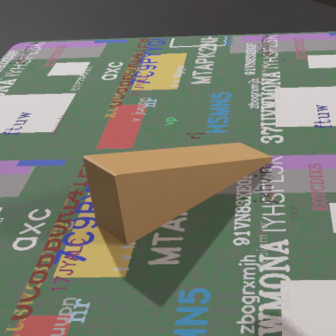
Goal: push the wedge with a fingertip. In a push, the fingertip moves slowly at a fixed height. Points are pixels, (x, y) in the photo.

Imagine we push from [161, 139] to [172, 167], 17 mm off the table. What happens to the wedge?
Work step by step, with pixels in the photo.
In the photo, it goes mostly down.
The center of mass is at [165, 181].
The push's line passes right of the center of mass.
Pushing down, right of the center of mass, turns it clockwise.
Answer: It slides, and turns clockwise by about 15° (seen from above).
